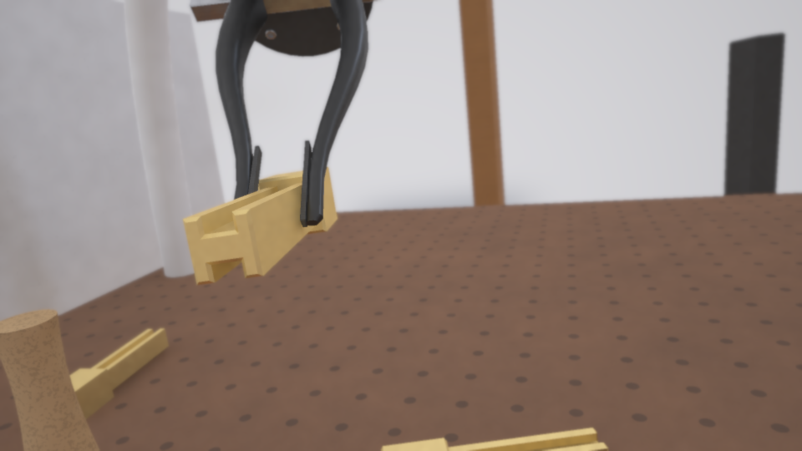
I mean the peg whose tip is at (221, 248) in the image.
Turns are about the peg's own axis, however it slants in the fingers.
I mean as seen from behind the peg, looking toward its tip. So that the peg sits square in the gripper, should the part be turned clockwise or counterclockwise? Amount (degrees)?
counterclockwise, 3 degrees
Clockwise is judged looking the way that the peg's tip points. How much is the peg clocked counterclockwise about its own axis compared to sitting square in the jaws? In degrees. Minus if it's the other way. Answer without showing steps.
-3
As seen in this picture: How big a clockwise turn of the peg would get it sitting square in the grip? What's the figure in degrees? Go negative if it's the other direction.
3
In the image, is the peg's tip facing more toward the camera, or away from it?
toward
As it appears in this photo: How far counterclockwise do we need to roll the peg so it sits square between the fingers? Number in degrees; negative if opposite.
-3
